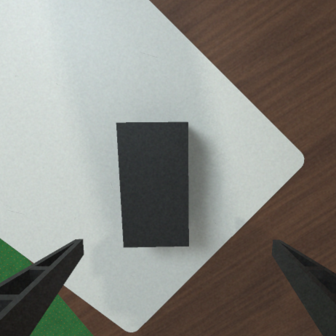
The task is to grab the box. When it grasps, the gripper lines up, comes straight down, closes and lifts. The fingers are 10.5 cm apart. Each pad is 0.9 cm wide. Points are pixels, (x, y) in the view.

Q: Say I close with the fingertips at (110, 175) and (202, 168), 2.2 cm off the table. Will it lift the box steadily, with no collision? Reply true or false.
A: true
